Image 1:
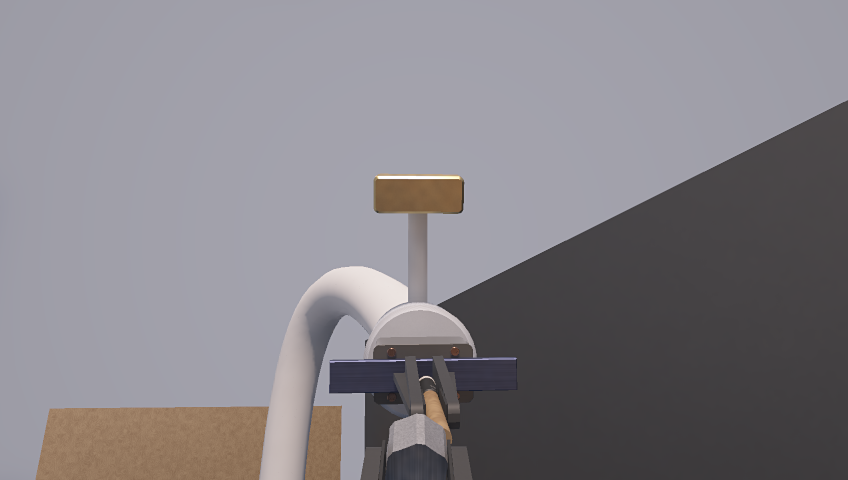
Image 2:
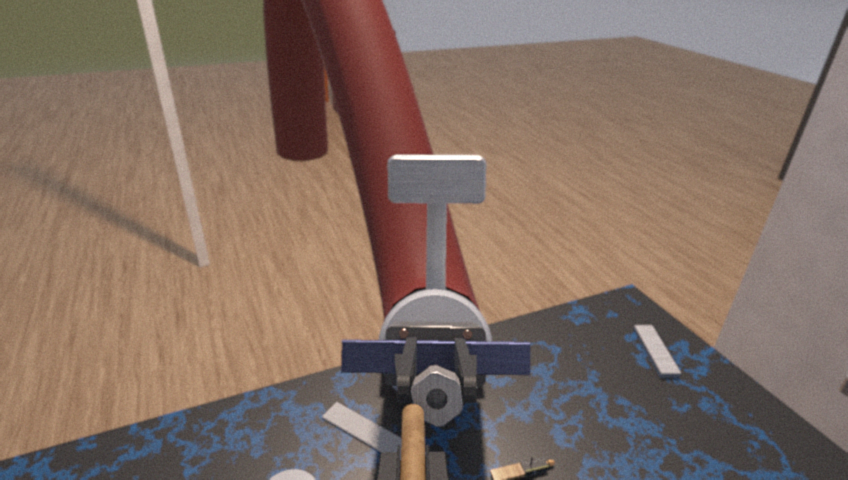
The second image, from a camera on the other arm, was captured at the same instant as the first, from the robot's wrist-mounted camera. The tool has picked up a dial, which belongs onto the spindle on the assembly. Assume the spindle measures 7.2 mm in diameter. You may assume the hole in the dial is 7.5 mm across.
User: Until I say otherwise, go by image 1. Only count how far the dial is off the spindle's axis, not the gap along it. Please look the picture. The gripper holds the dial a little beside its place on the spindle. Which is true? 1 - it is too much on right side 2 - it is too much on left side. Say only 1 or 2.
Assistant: 2
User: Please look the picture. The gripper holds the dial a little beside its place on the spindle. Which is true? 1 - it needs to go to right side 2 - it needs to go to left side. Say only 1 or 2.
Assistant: 1
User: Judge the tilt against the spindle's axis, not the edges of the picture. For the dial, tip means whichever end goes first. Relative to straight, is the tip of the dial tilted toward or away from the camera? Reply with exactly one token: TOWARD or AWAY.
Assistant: TOWARD
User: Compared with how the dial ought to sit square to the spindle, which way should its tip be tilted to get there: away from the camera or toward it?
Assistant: Away from the camera
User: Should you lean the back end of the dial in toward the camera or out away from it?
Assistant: toward
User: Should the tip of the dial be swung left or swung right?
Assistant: It should be swung left.
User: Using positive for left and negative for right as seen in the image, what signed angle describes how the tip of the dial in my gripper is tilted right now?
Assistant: -6°
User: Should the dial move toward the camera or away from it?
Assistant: away
